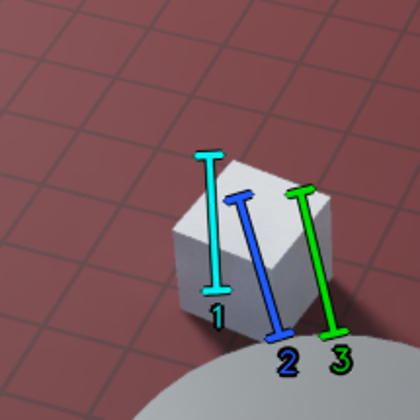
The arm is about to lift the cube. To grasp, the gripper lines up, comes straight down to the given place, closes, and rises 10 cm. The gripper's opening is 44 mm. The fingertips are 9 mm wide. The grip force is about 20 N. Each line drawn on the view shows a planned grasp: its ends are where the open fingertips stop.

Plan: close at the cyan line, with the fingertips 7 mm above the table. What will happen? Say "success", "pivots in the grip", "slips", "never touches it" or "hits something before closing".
hits something before closing
